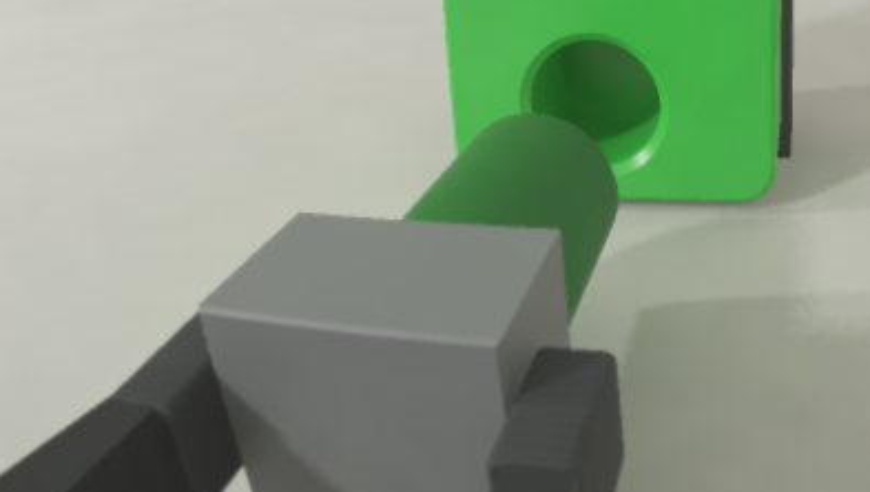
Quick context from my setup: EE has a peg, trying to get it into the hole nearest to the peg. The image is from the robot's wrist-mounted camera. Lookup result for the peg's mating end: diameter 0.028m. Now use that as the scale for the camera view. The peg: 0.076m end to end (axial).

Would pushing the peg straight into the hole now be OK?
Yes. It's lined up and straight, so slide it straight in.
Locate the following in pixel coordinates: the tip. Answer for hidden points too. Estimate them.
(540, 187)
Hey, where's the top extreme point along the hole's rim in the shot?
(589, 42)
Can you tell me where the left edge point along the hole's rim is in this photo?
(528, 106)
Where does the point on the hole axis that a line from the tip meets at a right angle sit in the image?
(541, 187)
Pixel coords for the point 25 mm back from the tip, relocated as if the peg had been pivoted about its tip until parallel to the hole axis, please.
(498, 252)
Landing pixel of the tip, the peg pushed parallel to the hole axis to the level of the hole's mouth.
(592, 107)
